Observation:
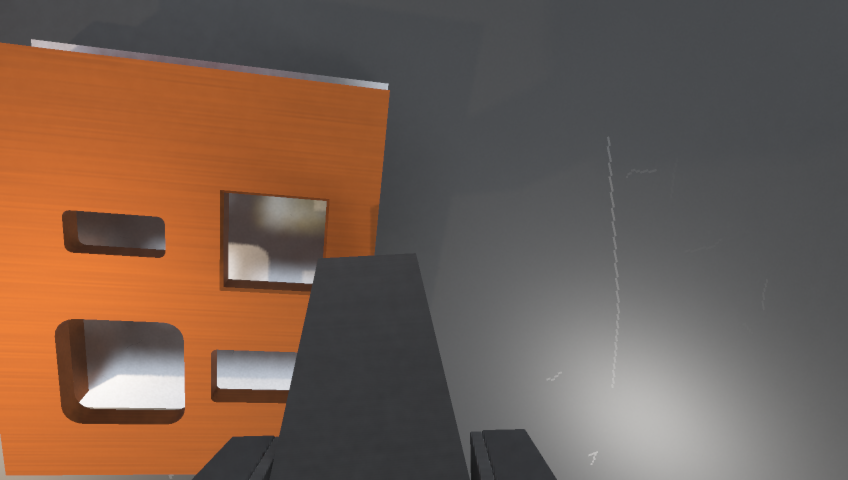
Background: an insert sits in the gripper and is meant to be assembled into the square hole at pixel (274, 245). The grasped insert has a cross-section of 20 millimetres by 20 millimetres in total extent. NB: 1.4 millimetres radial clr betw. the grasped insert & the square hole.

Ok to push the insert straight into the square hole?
Not yet. Tilt the insert's rear end 6 degrees nearer to the camera, pivoting on its tip. Twist it 8 degrees clockwise, as seen from its rear end. Move the insert 22.4 mm to the left and 4.0 mm nearer to the camera. Then guide it straight in.
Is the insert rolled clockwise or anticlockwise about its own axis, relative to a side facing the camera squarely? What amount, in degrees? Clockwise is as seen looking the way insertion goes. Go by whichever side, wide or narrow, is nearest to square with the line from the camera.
Anticlockwise, 2 degrees
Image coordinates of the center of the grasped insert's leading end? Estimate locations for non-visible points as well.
(370, 297)
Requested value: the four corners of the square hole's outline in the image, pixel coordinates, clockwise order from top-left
(223, 193), (326, 201), (320, 293), (222, 288)
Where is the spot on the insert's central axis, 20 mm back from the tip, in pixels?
(370, 350)
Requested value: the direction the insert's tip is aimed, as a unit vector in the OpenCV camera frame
[-0.10, -0.38, 0.92]
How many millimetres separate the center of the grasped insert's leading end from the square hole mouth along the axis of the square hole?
16.5 mm
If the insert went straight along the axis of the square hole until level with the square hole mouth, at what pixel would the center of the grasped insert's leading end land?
(366, 272)
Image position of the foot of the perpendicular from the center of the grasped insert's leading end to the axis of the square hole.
(263, 268)
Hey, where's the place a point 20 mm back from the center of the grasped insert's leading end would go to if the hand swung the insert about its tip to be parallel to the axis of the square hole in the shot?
(375, 340)
